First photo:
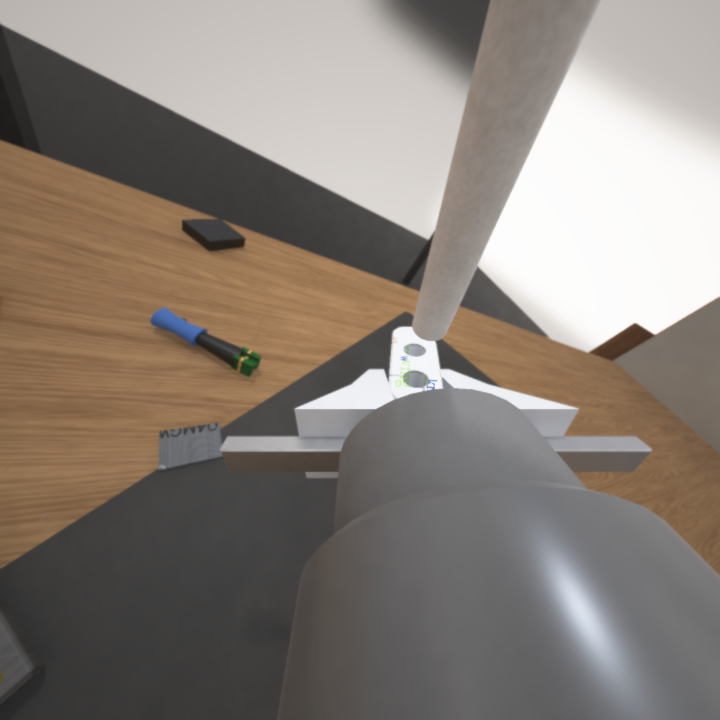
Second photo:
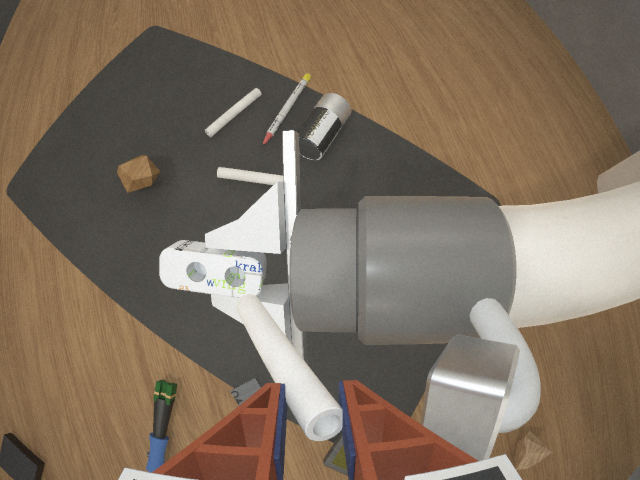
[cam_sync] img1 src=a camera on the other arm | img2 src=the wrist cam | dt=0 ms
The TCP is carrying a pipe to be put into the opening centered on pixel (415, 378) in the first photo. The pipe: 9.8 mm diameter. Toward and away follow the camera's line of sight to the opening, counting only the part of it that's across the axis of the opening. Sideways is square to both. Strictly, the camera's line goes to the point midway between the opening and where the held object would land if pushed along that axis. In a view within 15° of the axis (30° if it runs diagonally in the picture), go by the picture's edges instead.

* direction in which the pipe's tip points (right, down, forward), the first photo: [0.04, 0.48, 0.87]
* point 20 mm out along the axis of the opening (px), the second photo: x=225, y=292
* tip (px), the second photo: x=248, y=305
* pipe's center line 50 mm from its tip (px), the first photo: x=528, y=43
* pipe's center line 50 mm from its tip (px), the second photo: x=292, y=375
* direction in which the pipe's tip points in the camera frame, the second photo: [-0.41, -0.20, 0.89]
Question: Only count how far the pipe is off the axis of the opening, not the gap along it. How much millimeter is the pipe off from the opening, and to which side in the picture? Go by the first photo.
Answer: 1.5 mm to the right
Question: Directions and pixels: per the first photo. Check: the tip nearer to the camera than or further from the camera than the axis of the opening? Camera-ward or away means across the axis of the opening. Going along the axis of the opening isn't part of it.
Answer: nearer
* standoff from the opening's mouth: 30.9 mm
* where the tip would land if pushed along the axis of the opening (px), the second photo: x=258, y=280
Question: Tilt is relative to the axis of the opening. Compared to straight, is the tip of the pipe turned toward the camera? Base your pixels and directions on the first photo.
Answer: No
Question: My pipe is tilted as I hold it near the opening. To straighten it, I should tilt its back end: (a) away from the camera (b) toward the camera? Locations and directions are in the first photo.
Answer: a
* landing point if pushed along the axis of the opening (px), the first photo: x=416, y=400
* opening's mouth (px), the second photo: x=234, y=277
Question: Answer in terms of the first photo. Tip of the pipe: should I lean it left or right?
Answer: Right.
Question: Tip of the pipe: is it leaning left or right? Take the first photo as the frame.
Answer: Left.
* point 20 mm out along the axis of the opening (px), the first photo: x=422, y=336
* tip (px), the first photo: x=429, y=326
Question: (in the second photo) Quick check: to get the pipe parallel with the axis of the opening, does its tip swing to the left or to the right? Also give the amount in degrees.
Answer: right, 19 degrees
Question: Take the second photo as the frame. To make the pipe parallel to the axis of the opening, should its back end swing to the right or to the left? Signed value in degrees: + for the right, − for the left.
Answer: -19
